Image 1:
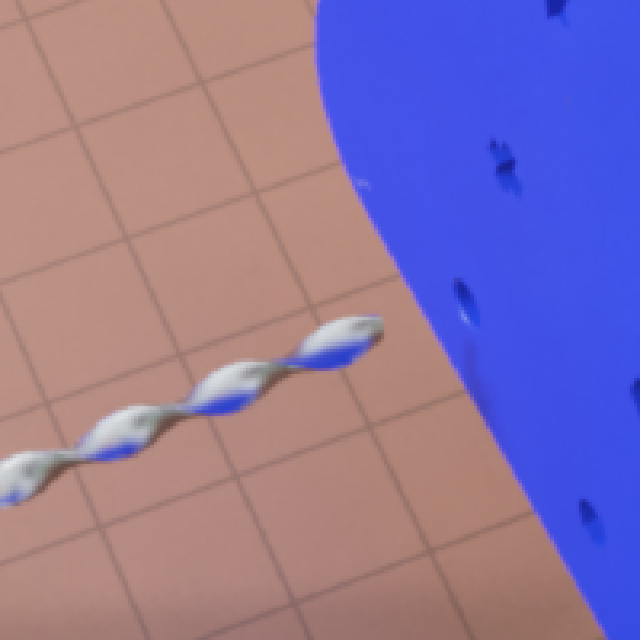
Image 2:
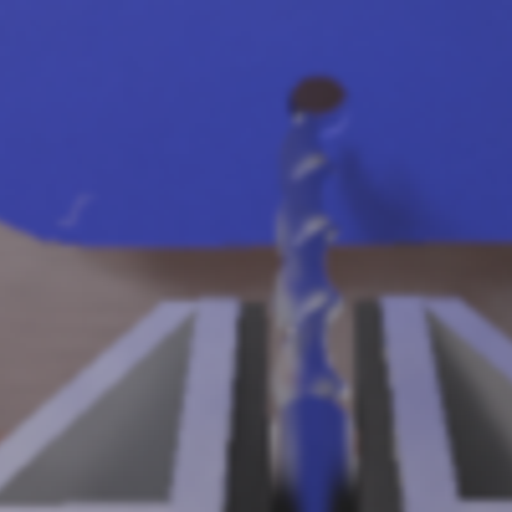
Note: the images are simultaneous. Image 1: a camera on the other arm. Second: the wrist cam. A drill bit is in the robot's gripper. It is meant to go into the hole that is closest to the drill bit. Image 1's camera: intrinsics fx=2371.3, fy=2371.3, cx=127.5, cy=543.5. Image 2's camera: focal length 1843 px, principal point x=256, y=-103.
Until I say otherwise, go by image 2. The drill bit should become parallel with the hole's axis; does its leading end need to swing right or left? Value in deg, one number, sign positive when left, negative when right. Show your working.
Leading end at x=306, y=139
30 mm back along its center line: x=311, y=368
If it were straight, that would be at x=311, y=360
The difference has a component of 0.6 px left
At about 20.6 px/mm, that's 0.6 / 20.6 = 0.0 mm
Its tail end leans asin(0.0 / 30) = 0° that way
So: 0
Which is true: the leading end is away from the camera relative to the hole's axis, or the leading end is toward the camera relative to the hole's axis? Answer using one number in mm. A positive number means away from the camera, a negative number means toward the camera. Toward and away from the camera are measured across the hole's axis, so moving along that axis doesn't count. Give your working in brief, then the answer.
Image 2: leading end at x=306, y=139, hole at x=319, y=105
Image 1: leading end at x=378, y=328, hole at x=466, y=304
Let g be the gap along the axis, d the offset away from image 2's camera, and s the offset to the right in image 2
s ≈ -0.9 mm
In image 2 it looks 2.2 mm out along the axis: 0.34 g + 0.94 d + 0.01 s = 2.2
In image 1 it looks 7.0 mm out along the axis: 0.95 g + 0.29 d - 0.13 s = 7.0
Solving: g = 7.3 mm, d = -0.3 mm
So: -0.3
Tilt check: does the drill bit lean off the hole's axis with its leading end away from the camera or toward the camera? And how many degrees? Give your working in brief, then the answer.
Leading end at x=306, y=139
30 mm back along its center line: x=311, y=368
If it were straight, that would be at x=311, y=360
The difference has a component of 8.3 px away from the camera
At about 18.86 px/mm, that's 8.3 / 18.86 = 0.4 mm
Its tail end leans asin(0.4 / 30) = 1° that way, so its leading end points toward the camera
So: toward, 1 degree
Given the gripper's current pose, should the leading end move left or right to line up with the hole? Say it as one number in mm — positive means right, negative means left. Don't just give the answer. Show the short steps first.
Leading end at x=306, y=139, hole at x=319, y=105
Gap along the axis ≈ 7.4 mm
Pushed straight in, it lands at x=306, y=101
Its miss has a component of 13.3 px left
Scale that way ≈ 14.65 px/mm
Offset = 13.3 / 14.65 = 0.9 mm
So: 0.9
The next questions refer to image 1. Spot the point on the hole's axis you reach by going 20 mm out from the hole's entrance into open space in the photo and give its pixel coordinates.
x=238, y=399
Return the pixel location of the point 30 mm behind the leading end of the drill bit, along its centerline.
x=28, y=474
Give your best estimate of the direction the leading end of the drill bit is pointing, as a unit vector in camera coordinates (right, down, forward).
[0.91, -0.39, 0.14]
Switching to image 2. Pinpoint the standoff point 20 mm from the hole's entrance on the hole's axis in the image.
x=324, y=222
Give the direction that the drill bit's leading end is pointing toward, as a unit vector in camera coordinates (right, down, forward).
[0.02, -0.24, 0.97]
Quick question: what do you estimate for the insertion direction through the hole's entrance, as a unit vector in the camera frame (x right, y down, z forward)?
[0.02, -0.23, 0.97]
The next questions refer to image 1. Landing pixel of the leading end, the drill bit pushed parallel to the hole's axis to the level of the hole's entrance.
x=461, y=293
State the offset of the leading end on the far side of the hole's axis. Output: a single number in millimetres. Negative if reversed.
0.1
